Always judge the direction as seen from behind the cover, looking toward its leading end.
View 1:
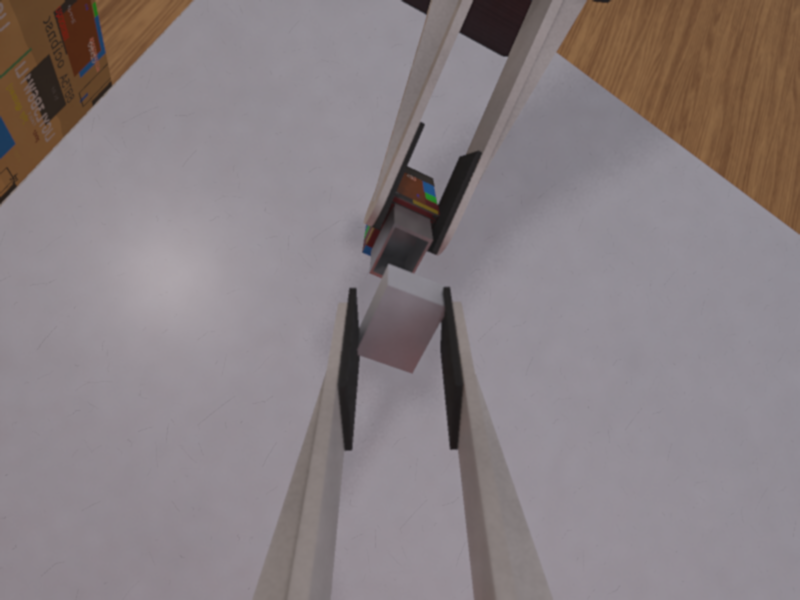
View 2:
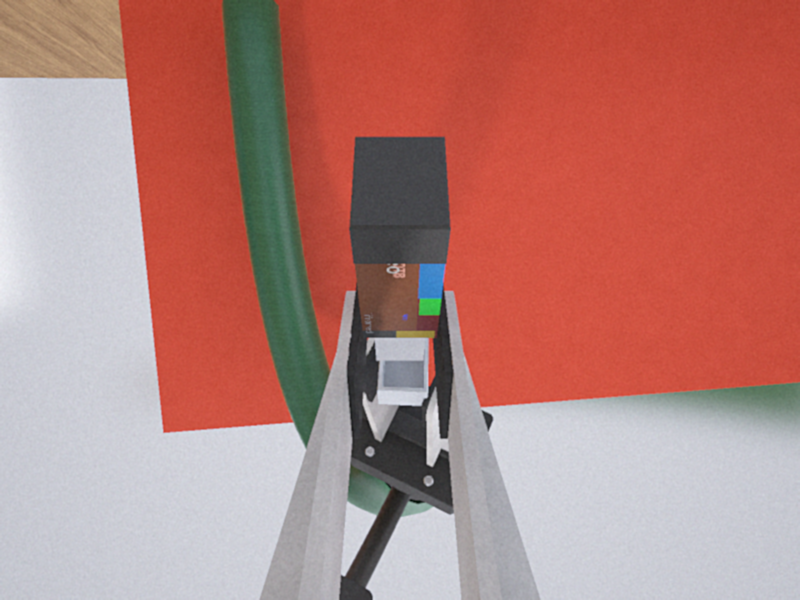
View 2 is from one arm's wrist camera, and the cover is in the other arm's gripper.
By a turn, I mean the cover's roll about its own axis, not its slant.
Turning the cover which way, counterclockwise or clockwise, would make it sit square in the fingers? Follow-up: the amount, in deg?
24 degrees counterclockwise

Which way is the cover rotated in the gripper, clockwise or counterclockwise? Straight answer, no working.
Clockwise
